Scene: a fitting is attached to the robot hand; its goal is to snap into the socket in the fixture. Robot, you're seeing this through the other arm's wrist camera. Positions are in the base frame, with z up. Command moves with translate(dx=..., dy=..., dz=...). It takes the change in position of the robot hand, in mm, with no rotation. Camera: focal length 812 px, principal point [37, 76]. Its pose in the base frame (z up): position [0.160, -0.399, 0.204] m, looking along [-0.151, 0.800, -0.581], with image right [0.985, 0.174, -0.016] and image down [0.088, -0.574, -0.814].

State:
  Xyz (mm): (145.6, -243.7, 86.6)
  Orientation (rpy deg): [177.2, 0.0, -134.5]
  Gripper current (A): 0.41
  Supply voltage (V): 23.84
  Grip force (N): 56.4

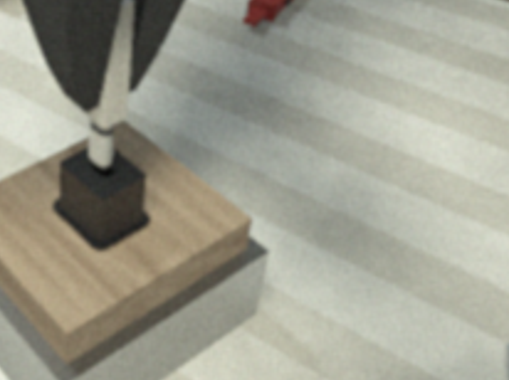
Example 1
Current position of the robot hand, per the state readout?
(145.6, -243.7, 86.6)
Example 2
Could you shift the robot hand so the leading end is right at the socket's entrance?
translate(dx=0.1, dy=7.4, dz=-10.0)
